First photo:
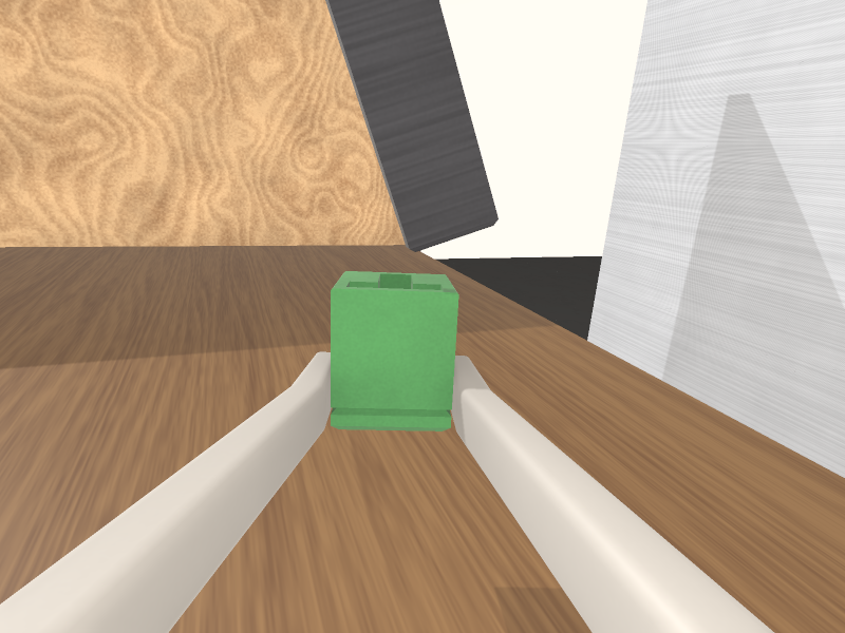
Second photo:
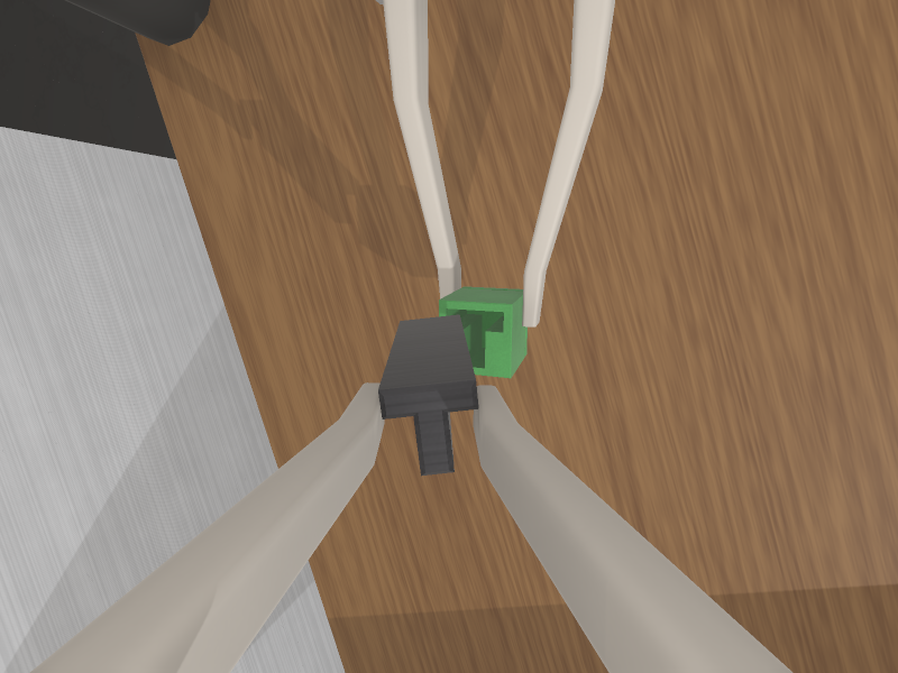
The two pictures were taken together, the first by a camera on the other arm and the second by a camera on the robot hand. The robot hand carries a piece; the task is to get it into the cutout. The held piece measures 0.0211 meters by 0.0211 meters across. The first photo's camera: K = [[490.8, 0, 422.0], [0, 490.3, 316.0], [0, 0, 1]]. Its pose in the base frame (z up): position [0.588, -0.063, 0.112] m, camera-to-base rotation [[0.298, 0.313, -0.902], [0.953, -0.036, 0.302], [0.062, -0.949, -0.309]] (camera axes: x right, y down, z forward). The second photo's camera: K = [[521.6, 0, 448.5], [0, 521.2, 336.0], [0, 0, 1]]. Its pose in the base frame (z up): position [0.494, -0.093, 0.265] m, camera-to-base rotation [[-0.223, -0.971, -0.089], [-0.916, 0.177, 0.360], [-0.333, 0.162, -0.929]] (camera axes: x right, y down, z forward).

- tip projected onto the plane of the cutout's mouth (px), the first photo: (444, 282)
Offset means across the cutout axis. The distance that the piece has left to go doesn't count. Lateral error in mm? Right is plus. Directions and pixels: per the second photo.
-12.1 mm
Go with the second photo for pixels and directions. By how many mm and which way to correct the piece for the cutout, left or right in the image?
12.1 mm right
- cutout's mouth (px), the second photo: (474, 339)
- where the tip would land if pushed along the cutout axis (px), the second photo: (443, 337)
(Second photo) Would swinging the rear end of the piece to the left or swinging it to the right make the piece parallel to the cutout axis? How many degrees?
left, 20.2 degrees
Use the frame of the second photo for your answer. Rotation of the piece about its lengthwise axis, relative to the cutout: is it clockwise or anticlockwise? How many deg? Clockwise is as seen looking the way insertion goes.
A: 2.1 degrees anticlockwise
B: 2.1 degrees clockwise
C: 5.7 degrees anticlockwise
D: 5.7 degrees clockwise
C
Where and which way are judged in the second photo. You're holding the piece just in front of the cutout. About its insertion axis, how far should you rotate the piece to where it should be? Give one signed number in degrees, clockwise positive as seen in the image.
+5.7°
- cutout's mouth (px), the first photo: (395, 280)
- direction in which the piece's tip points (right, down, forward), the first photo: [0.30, 0.92, 0.26]
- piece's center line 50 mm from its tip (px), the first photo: (379, 15)
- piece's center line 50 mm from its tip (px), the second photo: (432, 392)
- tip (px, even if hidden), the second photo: (433, 345)
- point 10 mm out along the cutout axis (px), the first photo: (396, 239)
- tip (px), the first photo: (446, 236)
